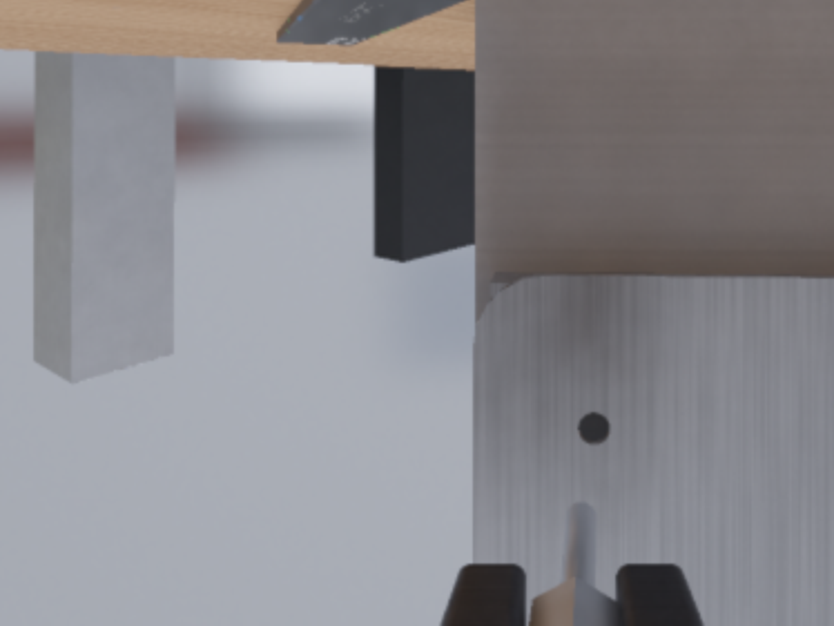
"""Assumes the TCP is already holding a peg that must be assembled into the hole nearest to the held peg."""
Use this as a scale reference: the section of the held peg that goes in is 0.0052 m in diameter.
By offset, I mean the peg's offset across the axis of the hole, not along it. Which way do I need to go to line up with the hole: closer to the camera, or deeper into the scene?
Deeper into the scene.
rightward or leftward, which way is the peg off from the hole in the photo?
leftward
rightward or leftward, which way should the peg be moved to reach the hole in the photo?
rightward
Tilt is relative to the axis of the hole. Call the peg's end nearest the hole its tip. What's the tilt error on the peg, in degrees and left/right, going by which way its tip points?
2° right
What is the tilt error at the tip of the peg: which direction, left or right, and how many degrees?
Right, 2°
